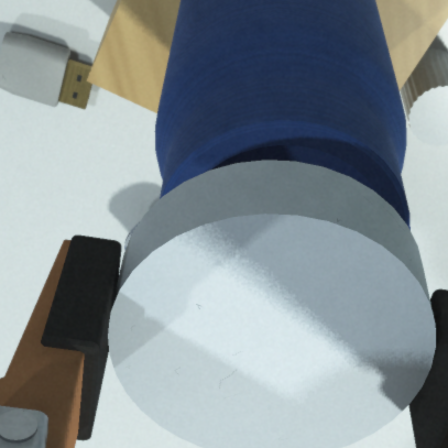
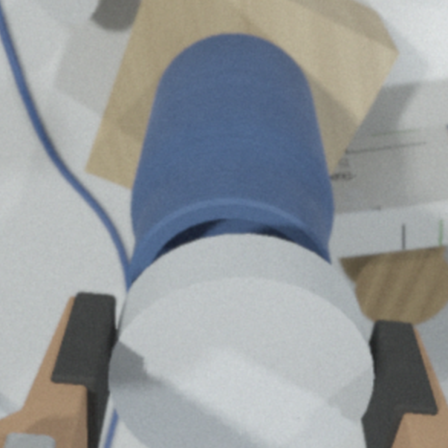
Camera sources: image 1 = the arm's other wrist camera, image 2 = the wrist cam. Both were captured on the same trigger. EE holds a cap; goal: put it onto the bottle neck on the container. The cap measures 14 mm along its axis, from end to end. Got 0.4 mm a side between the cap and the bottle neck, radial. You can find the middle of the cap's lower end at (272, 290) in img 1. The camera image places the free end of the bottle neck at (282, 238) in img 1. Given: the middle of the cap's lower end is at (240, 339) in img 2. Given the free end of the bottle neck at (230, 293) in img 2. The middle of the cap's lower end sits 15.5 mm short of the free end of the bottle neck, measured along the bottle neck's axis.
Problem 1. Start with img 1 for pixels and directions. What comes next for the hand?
Move the cap 2 mm right and 1 mm farther from the camera. Then push it straight on.
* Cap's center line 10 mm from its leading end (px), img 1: (271, 331)
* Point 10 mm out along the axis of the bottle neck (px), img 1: (283, 272)
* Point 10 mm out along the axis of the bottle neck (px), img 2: (230, 321)
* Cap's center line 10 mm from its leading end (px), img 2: (240, 372)
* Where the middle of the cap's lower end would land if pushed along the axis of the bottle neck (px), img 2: (240, 294)
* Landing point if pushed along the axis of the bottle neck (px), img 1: (271, 235)
